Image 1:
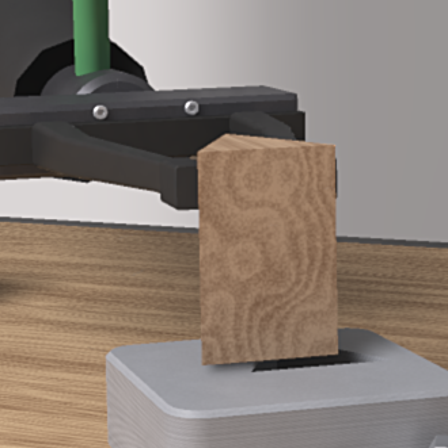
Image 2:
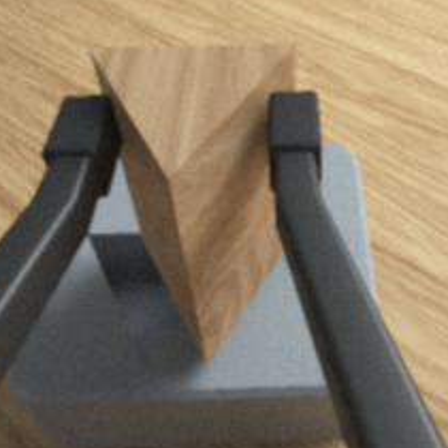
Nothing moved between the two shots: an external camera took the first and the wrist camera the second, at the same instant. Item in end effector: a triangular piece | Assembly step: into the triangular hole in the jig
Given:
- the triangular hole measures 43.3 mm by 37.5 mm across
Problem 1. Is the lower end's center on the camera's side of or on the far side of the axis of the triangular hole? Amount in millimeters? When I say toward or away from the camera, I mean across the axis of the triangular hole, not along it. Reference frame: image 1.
2.7 mm to the camera's side
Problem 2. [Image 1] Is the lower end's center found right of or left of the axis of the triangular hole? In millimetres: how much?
14.6 mm left
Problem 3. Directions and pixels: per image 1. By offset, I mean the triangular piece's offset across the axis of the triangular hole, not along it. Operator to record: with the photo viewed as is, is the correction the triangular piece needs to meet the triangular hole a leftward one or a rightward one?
Rightward
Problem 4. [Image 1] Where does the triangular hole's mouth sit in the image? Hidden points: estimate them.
(306, 355)
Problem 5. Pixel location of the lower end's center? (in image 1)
(256, 349)
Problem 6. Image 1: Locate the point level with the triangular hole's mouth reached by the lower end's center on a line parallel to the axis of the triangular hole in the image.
(256, 357)
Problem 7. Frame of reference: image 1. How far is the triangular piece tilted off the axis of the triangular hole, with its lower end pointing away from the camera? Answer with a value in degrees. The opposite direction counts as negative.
1
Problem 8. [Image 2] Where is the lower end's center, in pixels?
(215, 273)
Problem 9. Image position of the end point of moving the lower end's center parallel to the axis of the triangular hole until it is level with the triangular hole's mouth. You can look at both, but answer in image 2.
(216, 279)
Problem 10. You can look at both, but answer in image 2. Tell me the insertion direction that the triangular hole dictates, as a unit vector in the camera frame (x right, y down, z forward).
[0.00, 0.74, 0.67]
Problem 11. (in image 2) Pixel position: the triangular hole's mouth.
(160, 272)
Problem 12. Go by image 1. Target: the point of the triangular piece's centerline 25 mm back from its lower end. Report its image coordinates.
(254, 265)
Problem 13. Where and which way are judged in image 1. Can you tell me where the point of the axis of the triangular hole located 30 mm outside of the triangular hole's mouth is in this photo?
(304, 254)
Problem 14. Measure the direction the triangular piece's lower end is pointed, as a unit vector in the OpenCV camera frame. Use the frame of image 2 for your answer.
[0.00, 0.75, 0.66]
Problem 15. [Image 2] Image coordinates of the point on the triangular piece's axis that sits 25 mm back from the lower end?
(205, 209)
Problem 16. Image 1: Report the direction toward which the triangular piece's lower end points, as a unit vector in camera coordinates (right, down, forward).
[0.03, 1.00, 0.06]
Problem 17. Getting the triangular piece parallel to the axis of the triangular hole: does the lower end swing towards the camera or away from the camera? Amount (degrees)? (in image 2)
1° away
